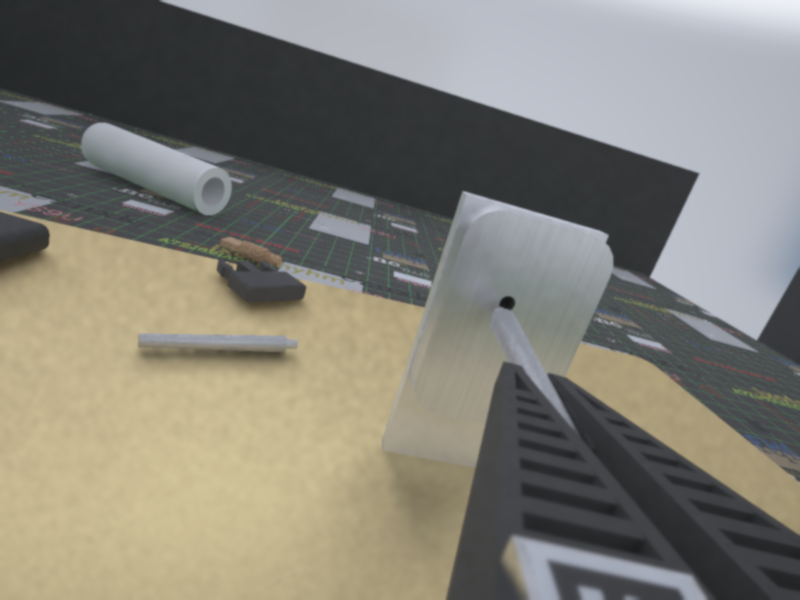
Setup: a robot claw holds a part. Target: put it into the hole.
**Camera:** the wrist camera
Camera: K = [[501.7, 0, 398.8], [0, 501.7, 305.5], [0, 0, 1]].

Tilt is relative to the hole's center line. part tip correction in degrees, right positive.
-5
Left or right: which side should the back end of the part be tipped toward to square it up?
Right
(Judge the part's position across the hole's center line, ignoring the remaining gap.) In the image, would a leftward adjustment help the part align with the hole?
No
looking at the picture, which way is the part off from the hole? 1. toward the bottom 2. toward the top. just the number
1
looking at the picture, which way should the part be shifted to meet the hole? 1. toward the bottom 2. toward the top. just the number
2
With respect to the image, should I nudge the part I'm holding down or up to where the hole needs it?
up
